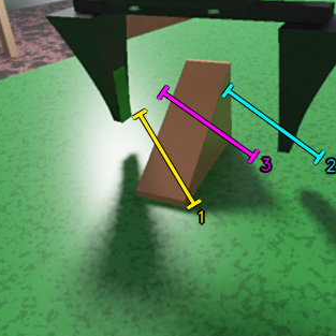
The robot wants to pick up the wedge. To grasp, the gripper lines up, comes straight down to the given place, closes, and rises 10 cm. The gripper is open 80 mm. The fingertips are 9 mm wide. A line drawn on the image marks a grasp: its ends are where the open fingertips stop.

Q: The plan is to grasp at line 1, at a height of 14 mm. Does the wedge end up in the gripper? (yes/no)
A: no
